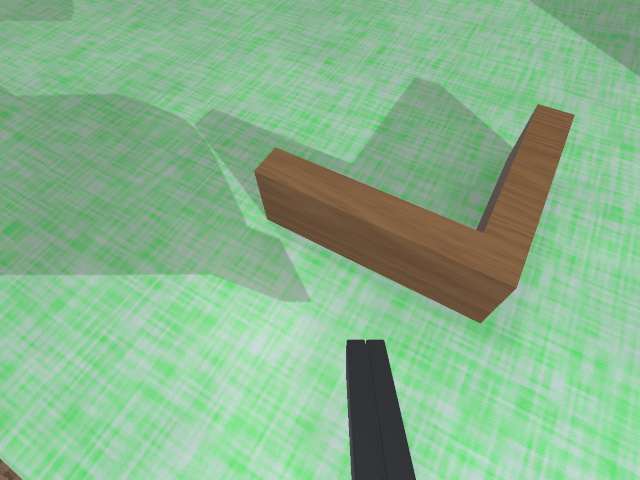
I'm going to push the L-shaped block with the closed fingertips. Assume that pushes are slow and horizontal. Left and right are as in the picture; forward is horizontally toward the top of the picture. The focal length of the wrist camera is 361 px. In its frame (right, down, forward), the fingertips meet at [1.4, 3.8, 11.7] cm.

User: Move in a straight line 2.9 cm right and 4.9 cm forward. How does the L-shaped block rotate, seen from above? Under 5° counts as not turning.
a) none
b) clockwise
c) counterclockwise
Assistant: a

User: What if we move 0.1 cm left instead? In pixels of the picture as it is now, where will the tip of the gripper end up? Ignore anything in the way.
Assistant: [360, 356]

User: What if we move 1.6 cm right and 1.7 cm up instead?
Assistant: [426, 340]

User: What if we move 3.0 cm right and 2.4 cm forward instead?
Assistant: [444, 286]

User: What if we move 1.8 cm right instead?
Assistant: [420, 355]

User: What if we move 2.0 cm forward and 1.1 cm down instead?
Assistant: [359, 310]

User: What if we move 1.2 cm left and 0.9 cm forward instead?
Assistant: [327, 330]
